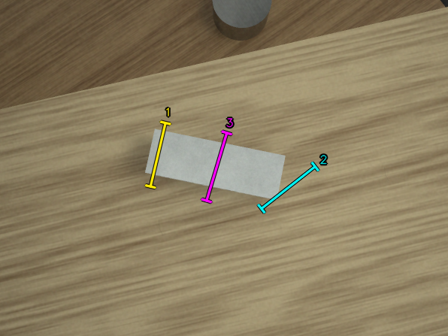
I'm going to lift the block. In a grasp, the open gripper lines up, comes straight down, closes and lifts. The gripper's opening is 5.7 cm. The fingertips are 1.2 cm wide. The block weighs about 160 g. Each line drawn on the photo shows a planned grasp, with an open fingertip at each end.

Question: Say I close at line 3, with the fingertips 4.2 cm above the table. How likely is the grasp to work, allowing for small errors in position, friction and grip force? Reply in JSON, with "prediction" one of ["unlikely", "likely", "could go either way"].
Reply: {"prediction": "likely"}
